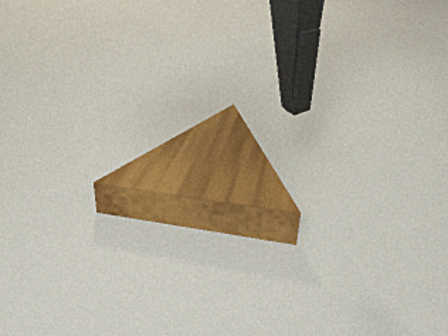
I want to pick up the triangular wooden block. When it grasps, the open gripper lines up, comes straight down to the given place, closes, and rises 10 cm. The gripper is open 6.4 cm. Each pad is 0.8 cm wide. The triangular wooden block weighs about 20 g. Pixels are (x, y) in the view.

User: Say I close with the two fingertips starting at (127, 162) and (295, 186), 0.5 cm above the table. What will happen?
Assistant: It's held firmly, and lifts cleanly.
